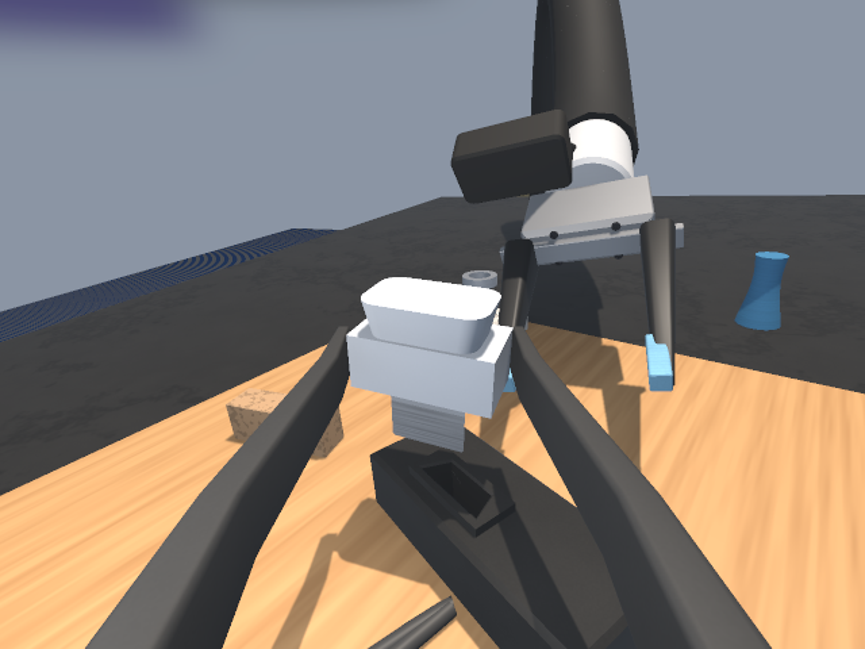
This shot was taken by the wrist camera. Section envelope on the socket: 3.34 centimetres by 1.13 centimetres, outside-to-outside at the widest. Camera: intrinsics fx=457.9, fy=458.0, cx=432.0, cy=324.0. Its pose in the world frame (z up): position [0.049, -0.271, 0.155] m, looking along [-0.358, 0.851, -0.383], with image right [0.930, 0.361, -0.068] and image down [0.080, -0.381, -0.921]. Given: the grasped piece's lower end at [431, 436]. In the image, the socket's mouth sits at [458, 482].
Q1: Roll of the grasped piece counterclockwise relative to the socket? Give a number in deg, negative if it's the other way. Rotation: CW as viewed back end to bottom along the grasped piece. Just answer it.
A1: 34

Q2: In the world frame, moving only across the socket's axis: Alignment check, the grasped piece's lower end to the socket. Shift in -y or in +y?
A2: -y

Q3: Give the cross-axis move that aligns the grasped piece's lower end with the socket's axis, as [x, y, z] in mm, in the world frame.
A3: [13.6, -8.4, 0.0]

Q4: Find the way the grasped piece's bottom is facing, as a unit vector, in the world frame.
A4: [-0.08, 0.03, -1.00]

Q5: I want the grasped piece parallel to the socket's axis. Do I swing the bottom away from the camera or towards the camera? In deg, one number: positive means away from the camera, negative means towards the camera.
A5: -3

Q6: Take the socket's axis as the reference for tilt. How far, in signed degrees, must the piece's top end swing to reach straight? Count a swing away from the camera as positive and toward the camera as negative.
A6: +3°

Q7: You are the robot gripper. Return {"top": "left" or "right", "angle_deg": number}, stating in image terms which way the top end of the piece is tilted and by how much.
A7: {"top": "right", "angle_deg": 4}

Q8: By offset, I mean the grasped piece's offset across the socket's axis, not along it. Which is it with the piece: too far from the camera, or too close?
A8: Too far from the camera, 13 mm.

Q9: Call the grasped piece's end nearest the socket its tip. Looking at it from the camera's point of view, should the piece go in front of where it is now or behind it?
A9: front
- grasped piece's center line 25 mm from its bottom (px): [431, 383]
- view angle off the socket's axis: 48°
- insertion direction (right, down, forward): [0.07, 0.92, 0.38]
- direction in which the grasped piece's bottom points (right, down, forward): [0.00, 0.90, 0.44]
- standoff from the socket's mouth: 12 mm
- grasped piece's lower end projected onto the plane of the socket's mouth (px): [433, 462]
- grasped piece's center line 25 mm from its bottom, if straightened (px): [426, 381]
